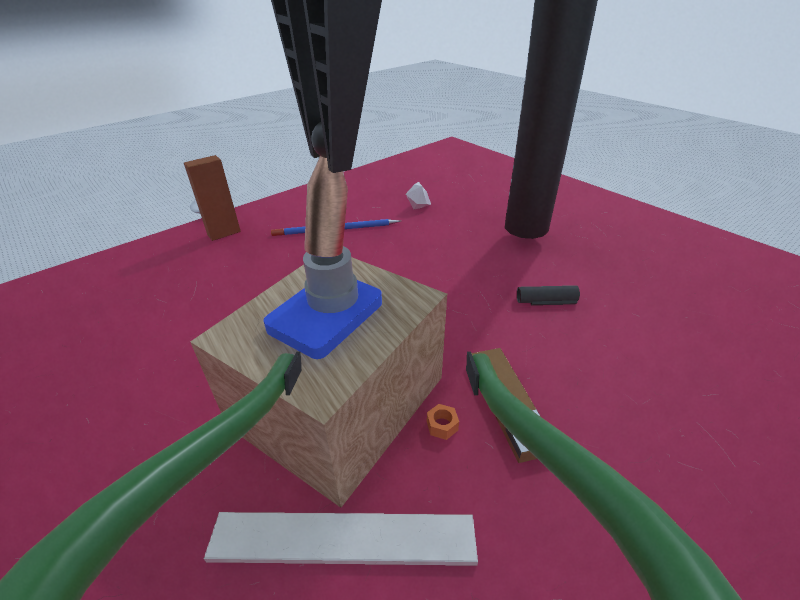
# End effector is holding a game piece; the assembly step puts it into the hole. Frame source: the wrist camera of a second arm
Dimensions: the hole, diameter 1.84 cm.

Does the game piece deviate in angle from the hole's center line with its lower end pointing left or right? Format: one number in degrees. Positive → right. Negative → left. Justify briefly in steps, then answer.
Lower end at (323, 250)
30 mm back along its center line: (327, 187)
If it were straight, that would be at (315, 191)
The difference has a component of 13.2 px right
At about 2.32 px/mm, that's 13.2 / 2.32 = 5.7 mm
Its top leans asin(5.7 / 30) = 11° that way, so its lower end points left
=> -11

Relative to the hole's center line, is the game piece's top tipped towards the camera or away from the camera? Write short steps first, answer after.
If it were straight, the game piece would be seen about 58° from end-on
It's seen about 67° from end-on
Its top leans 67 - 58 = 9° away from the camera, so its lower end points towards the camera
=> away

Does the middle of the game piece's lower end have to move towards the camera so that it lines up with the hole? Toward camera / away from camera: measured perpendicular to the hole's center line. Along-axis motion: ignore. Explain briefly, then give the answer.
Lower end at (323, 250), hole at (327, 256)
Gap along the axis ≈ 24.3 mm
Pushed straight in, it lands at (329, 291)
Its miss has a component of 34.6 px towards the camera
Scale that way ≈ 1.06 px/mm
Offset = 34.6 / 1.06 = 32.6 mm
=> no

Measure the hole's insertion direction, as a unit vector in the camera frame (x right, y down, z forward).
[0.01, 0.78, 0.63]

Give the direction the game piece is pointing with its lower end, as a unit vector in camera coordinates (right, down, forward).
[-0.14, 0.87, 0.47]
